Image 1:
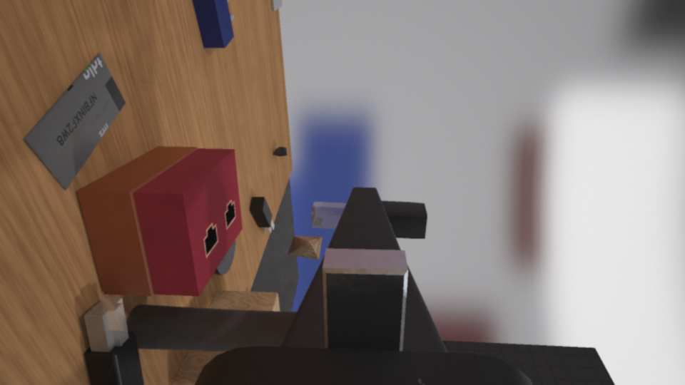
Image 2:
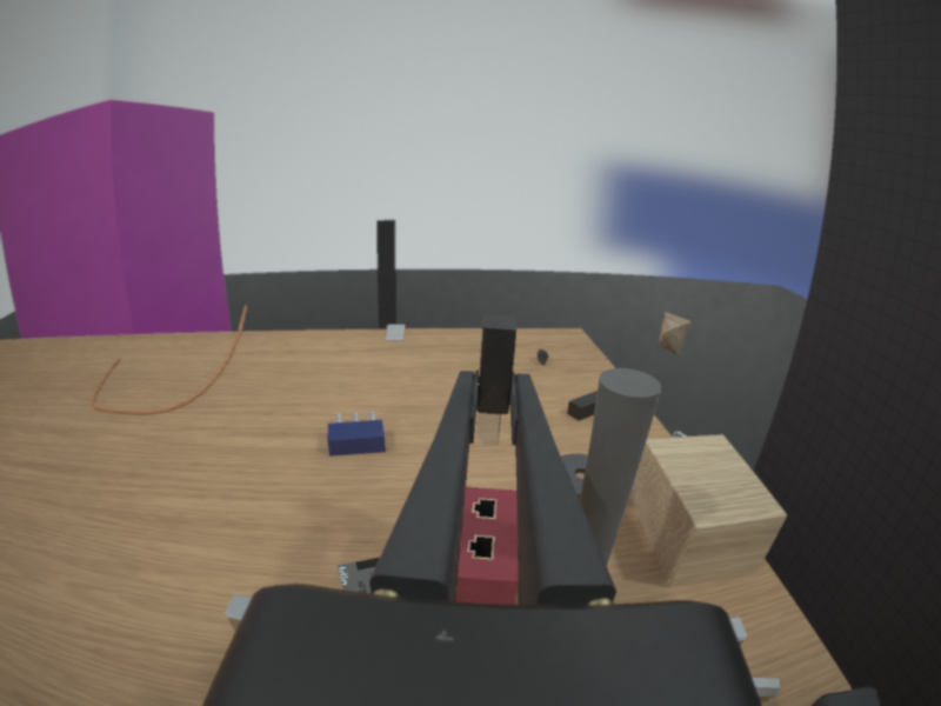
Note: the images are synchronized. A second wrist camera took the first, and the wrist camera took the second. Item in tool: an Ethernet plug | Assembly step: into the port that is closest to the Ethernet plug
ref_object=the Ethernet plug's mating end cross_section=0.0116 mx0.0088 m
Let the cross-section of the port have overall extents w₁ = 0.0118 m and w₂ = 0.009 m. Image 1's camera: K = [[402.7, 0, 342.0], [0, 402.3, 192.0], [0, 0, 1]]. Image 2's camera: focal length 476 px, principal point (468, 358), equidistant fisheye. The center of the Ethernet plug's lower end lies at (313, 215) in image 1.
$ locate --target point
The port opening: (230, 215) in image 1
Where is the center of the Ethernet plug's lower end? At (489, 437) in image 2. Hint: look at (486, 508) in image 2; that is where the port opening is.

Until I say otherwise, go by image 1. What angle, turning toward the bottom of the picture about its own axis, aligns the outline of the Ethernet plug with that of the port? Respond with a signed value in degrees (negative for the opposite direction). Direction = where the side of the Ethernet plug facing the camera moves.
-2

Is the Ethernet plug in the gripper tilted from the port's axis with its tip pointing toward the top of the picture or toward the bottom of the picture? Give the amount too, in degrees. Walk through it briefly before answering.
Tip at (313, 215)
30 mm back along its center line: (380, 218)
If it were straight, that would be at (380, 216)
The difference has a component of 1.5 px toward the bottom of the picture
At about 2.26 px/mm, that's 1.5 / 2.26 = 0.7 mm
Its rear end leans asin(0.7 / 30) = 1° that way, so its tip points toward the top of the picture
=> 1 degree up
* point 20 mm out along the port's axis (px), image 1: (274, 216)
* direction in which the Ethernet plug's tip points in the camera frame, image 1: [-1.00, -0.05, 0.07]
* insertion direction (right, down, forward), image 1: [-1.00, -0.03, 0.06]
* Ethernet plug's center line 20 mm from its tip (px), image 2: (493, 394)
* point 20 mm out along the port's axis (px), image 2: (489, 473)
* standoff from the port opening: 37.9 mm
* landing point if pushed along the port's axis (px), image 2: (484, 507)
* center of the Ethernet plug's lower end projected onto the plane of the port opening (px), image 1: (230, 212)
